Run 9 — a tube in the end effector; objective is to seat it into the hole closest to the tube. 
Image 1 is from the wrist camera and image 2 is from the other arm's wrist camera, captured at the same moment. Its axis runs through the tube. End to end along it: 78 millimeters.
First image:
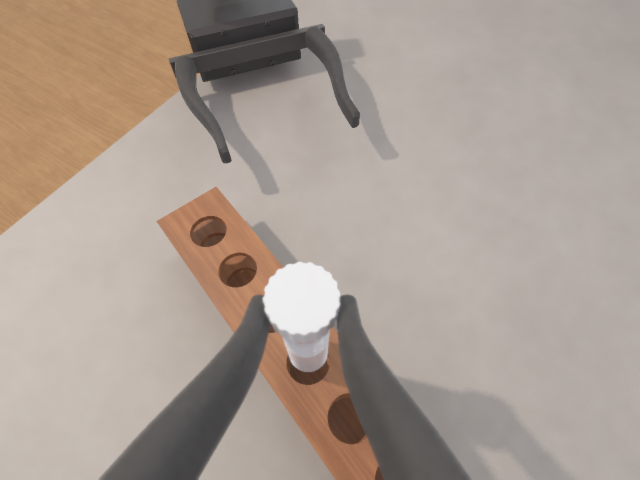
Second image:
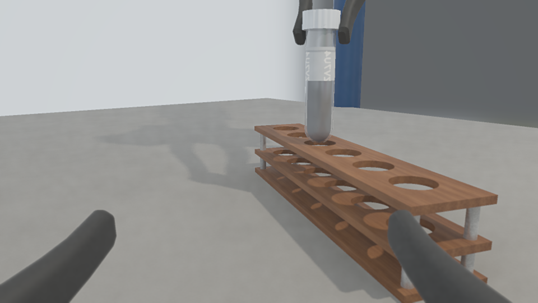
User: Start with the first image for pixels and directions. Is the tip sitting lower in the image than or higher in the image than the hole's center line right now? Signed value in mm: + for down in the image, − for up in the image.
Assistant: -2.7

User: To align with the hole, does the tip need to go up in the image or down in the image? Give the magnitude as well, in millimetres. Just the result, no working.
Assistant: down, 2.7 mm
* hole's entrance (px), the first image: (308, 361)
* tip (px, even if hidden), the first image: (308, 355)
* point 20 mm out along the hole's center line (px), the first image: (306, 352)
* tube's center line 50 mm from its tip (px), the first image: (305, 324)
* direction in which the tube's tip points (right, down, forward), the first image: [0.00, 0.49, 0.87]
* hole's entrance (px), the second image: (319, 142)
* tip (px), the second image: (318, 142)
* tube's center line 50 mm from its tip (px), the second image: (320, 60)
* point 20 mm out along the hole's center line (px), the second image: (320, 111)
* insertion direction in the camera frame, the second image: [0.01, 0.98, 0.22]
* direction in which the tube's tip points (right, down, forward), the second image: [0.01, 0.98, 0.22]
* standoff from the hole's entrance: 0.6 mm
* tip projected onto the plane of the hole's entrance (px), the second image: (318, 143)
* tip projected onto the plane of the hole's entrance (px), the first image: (308, 355)
